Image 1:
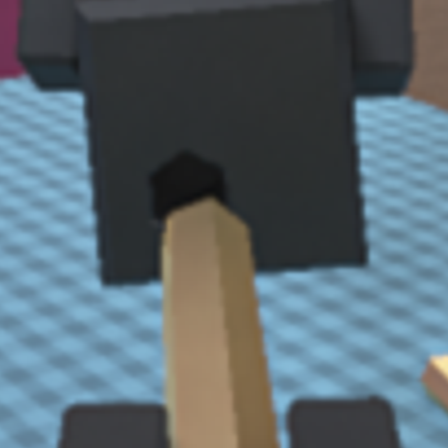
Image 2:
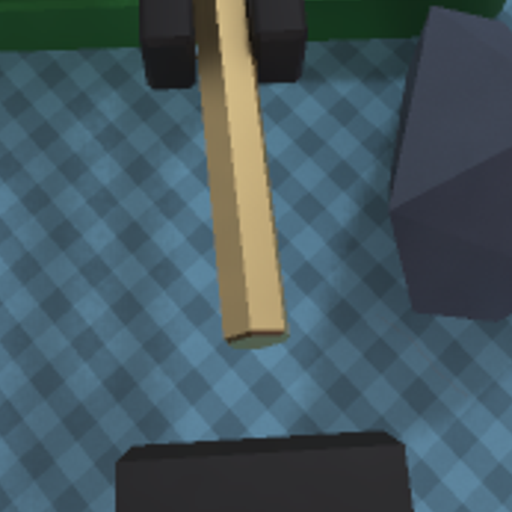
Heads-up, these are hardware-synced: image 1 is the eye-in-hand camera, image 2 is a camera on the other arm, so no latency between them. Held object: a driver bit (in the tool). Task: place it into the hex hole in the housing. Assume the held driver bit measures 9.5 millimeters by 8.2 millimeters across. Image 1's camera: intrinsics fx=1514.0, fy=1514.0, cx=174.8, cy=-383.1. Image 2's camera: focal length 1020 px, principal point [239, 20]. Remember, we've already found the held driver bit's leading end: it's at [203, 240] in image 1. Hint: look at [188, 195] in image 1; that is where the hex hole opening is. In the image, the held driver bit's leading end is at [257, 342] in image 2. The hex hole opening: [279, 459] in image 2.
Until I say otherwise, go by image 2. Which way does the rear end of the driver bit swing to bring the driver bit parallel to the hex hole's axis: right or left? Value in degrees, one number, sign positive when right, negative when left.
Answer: 2
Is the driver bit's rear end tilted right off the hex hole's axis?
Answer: no
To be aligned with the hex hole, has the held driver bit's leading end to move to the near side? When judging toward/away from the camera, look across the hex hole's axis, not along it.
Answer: no
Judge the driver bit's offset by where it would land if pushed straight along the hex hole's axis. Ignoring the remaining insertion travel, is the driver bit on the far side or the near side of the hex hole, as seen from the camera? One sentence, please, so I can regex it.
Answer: It is on the near side.
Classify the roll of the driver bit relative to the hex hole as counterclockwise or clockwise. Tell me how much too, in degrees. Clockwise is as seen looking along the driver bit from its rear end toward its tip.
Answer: 14° clockwise
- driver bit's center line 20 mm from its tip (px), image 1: [212, 338]
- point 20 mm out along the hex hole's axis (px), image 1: [186, 278]
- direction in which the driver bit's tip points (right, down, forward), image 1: [-0.02, -0.03, 1.00]
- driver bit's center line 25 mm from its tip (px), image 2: [238, 167]
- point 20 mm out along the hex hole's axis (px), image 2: [267, 302]
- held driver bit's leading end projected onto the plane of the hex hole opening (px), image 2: [266, 459]
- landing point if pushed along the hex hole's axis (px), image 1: [203, 183]
